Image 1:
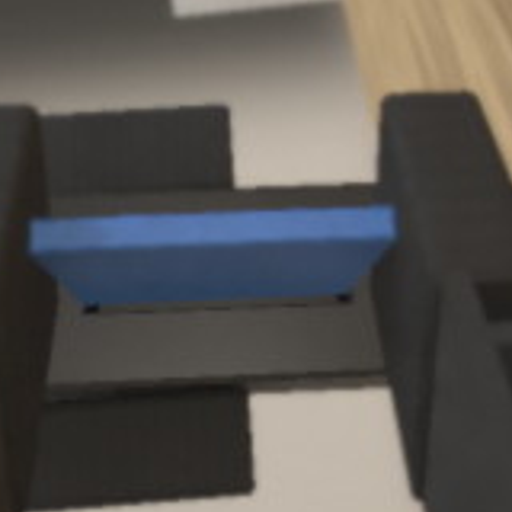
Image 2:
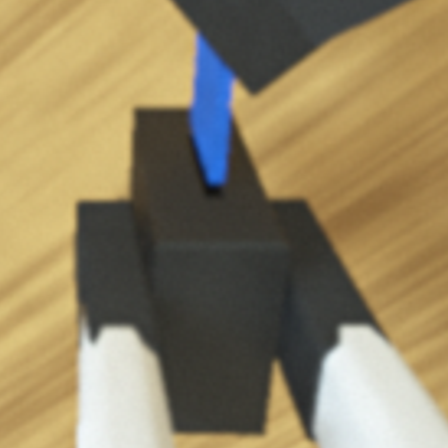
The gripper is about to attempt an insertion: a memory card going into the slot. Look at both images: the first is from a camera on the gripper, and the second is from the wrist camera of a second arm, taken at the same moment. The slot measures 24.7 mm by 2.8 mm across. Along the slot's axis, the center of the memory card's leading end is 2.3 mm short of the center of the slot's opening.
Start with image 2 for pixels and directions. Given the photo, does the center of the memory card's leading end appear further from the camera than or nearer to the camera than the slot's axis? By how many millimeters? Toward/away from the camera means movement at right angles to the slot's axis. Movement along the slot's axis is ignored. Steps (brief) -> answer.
Leading end at (205, 150), slot at (205, 162)
Gap along the axis ≈ 2.3 mm
Pushed straight in, it lands at (204, 163)
Its miss has a component of 0.8 px nearer to the camera
Scale that way ≈ 2.57 px/mm
Offset = 0.8 / 2.57 = 0.3 mm
Answer: 0.3 mm nearer
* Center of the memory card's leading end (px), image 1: (215, 288)
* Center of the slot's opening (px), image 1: (218, 291)
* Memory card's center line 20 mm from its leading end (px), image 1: (214, 255)
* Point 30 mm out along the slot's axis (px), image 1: (218, 239)
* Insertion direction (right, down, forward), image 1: [-0.03, 0.38, 0.92]
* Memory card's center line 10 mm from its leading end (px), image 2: (210, 89)
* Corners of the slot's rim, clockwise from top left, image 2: (187, 133), (204, 133), (225, 197), (206, 197)
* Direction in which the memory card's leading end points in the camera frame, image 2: [0.01, 0.89, 0.46]
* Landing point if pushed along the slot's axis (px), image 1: (215, 291)
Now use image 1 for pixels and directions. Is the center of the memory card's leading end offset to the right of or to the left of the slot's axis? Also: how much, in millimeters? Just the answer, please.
0.3 mm left
